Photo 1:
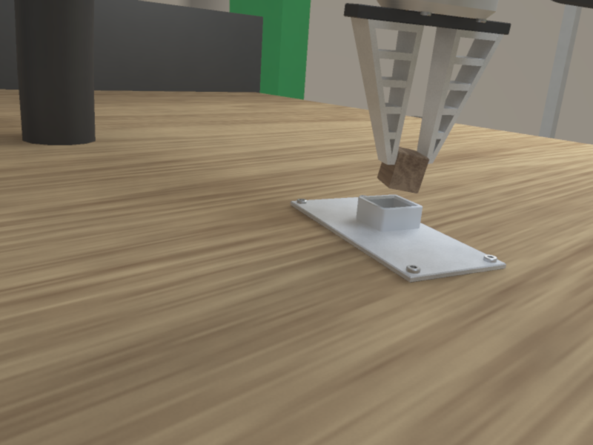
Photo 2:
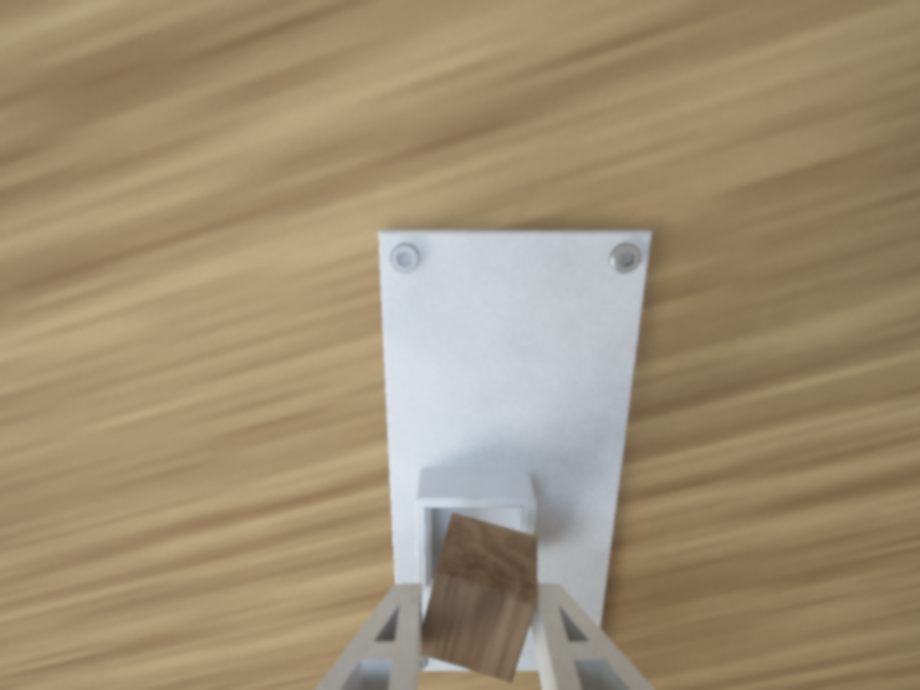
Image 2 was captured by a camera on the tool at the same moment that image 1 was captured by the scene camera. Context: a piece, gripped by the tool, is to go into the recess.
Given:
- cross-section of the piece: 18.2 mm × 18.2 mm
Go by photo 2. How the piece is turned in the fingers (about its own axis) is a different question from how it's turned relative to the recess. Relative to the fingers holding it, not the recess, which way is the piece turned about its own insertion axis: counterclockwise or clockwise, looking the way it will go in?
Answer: Clockwise
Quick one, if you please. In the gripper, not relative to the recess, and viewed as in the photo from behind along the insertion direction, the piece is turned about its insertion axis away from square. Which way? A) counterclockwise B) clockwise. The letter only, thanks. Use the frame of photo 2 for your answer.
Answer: B
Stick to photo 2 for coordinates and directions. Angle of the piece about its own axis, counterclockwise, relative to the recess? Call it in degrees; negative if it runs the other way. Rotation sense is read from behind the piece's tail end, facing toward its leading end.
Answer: -12
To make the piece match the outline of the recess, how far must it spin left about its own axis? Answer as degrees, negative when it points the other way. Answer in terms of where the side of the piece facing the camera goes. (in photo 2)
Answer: 12
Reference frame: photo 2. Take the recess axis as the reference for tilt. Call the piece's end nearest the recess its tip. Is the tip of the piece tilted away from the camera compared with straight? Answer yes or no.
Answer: yes
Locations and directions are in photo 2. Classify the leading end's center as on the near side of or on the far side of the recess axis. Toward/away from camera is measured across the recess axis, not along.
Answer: Near side
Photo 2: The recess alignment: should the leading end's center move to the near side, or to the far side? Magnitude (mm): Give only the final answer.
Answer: Far side, 6.5 mm
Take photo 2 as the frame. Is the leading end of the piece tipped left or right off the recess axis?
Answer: Right
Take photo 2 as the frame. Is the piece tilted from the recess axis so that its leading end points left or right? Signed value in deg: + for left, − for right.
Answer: -8
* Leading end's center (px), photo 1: (396, 186)
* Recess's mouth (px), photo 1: (389, 201)
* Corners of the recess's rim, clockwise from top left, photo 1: (364, 197), (394, 195), (415, 205), (385, 207)
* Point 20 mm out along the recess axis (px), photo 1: (394, 167)
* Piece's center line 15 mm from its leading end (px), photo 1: (405, 160)
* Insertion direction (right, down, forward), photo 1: [-0.07, 0.95, 0.30]
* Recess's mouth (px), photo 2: (475, 548)
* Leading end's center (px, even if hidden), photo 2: (484, 558)
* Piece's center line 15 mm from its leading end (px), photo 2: (477, 608)
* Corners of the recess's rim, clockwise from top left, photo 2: (429, 511), (521, 511), (517, 583), (431, 583)
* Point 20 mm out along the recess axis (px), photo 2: (479, 617)
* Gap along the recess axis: 10.8 mm
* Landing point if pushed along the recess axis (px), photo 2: (481, 525)
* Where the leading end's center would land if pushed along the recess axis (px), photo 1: (394, 204)
